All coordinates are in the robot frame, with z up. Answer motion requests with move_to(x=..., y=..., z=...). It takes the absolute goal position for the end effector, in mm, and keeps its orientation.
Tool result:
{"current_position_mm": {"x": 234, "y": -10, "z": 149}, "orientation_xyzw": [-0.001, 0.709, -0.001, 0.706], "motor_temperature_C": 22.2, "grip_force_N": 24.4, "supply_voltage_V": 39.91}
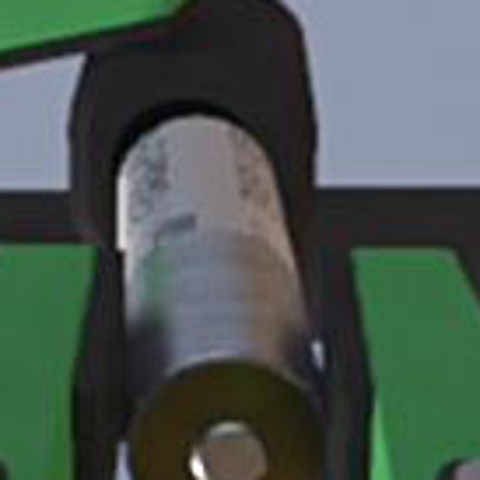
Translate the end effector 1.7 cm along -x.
move_to(x=217, y=-10, z=149)
